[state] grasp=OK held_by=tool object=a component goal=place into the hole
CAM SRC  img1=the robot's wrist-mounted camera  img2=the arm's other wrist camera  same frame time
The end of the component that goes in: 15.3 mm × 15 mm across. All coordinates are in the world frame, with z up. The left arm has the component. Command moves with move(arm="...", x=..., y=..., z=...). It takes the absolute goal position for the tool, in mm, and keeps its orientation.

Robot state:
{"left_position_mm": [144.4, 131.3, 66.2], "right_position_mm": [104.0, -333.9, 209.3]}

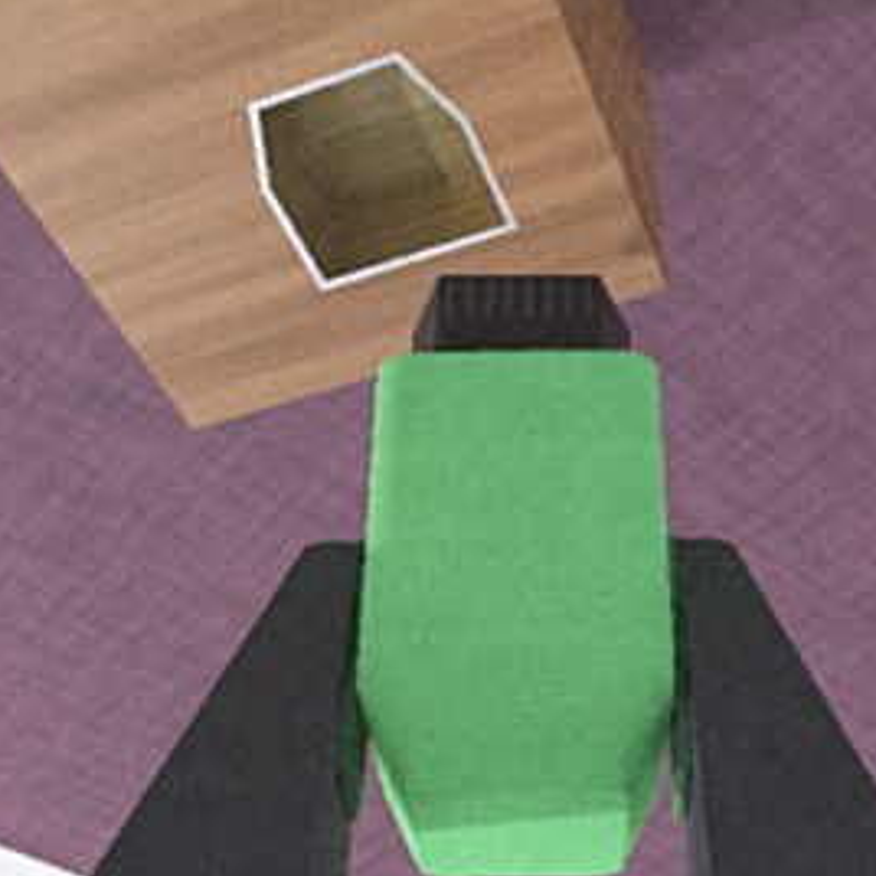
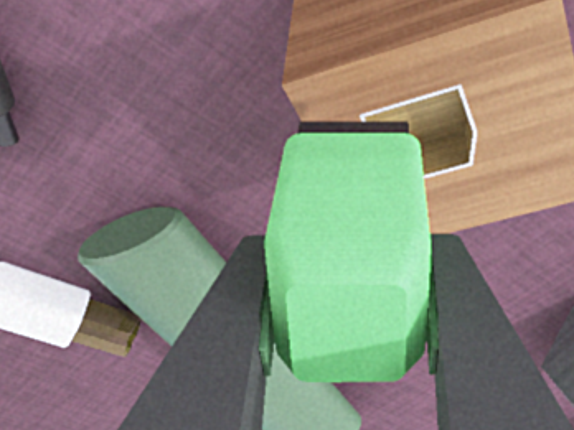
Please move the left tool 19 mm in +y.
move(arm="left", x=144.4, y=150.3, z=66.2)

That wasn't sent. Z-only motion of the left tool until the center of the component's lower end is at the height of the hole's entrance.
move(arm="left", x=144.4, y=131.3, z=52.8)
